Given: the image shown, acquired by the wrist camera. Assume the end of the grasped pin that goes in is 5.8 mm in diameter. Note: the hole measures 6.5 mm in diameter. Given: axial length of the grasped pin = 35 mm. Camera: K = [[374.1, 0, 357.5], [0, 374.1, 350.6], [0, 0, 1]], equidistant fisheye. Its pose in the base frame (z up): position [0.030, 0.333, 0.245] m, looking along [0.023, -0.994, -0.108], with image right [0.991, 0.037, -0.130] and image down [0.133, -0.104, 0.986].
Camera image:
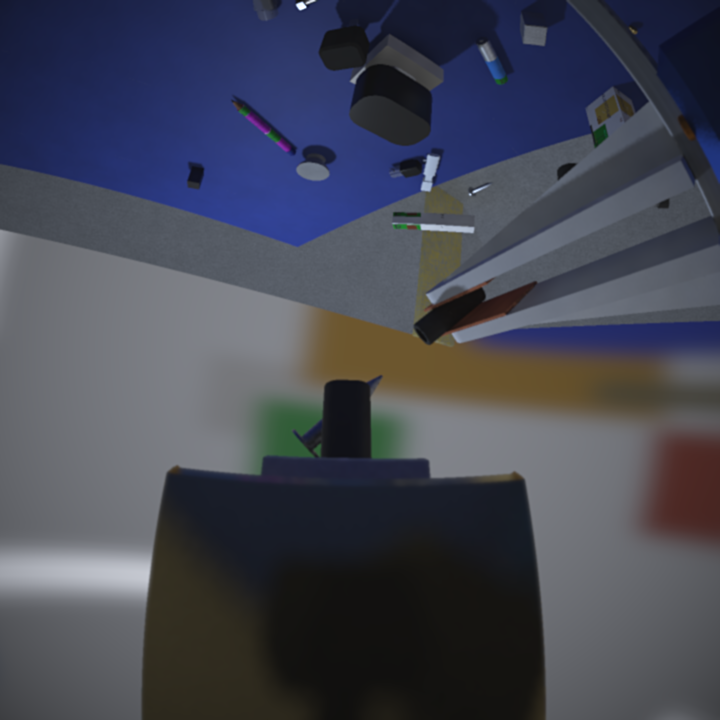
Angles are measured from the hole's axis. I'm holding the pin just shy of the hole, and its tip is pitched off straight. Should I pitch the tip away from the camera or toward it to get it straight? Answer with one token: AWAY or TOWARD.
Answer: TOWARD
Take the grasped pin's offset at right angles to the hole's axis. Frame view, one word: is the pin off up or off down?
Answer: down
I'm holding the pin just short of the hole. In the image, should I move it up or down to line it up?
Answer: up
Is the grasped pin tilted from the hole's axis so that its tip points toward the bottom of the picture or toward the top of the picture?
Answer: up
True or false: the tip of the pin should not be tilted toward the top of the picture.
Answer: True
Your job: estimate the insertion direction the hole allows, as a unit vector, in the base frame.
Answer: [0.70, 0.00, -0.72]
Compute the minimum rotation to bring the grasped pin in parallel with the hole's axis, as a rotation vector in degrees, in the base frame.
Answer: [6, -3, 6]
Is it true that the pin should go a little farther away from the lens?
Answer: Yes
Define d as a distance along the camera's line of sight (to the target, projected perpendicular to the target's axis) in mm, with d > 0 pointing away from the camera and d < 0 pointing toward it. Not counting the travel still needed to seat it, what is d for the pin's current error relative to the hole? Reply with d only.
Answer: -10.6
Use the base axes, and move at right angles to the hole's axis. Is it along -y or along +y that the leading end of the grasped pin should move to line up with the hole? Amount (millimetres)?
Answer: 10.6 mm -y
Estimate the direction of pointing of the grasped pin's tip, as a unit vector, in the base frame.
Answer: [0.64, -0.14, -0.75]
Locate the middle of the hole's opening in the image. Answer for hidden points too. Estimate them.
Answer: [421, 335]
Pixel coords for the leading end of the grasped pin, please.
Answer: [382, 375]
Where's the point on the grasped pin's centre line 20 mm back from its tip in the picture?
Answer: [338, 415]
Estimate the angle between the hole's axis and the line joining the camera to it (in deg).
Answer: 75.5
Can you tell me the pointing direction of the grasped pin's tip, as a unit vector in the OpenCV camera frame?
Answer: [0.73, -0.64, 0.23]
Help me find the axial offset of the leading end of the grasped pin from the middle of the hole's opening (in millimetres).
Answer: 22.1
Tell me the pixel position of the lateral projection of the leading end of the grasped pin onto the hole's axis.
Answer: [375, 372]
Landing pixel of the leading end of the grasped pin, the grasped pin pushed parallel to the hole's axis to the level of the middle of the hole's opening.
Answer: [431, 335]
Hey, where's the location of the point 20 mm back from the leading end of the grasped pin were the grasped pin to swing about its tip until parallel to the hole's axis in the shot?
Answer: [335, 412]
